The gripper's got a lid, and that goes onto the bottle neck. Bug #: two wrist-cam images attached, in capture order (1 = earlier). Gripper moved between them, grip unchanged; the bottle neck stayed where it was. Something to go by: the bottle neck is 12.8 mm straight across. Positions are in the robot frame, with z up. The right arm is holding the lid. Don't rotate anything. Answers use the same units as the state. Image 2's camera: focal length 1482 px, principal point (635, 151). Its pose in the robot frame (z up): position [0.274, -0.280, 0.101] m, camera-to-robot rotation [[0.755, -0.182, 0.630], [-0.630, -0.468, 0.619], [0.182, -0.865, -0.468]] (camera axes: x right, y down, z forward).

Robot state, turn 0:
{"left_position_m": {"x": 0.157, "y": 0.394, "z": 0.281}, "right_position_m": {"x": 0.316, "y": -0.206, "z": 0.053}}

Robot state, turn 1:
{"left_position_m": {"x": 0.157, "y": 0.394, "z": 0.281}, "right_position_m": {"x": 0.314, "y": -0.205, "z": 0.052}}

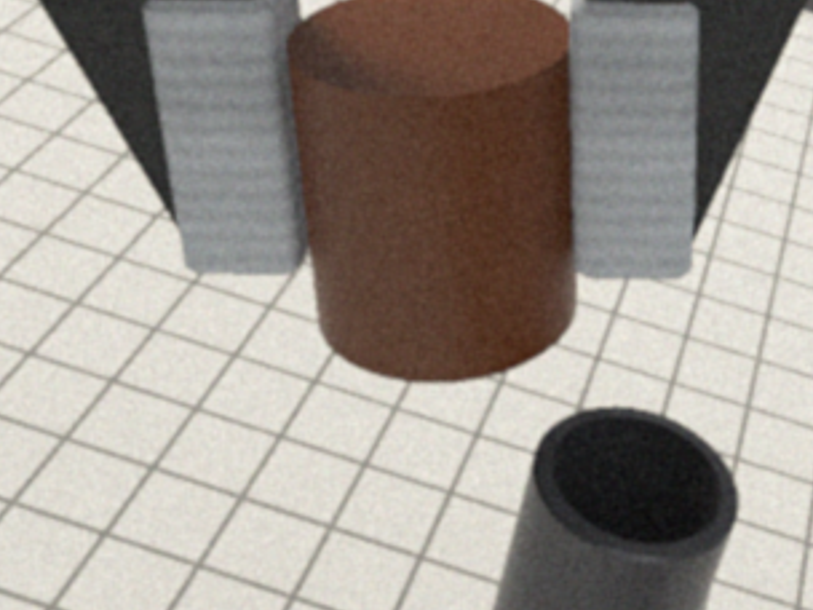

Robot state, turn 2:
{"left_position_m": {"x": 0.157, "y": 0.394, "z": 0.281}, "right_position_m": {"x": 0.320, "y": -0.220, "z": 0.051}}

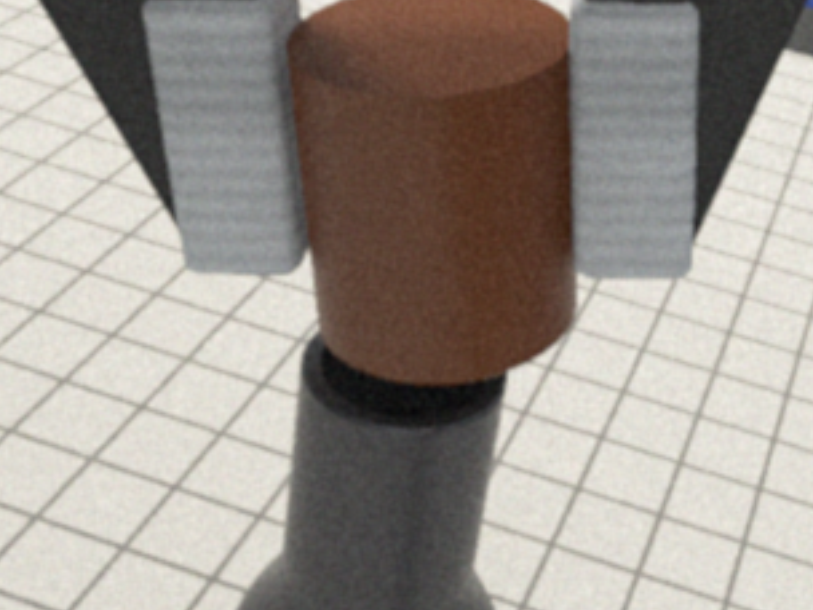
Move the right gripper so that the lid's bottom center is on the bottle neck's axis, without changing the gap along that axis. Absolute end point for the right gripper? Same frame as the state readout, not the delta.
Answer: {"x": 0.317, "y": -0.220, "z": 0.051}
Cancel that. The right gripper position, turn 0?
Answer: {"x": 0.316, "y": -0.206, "z": 0.053}
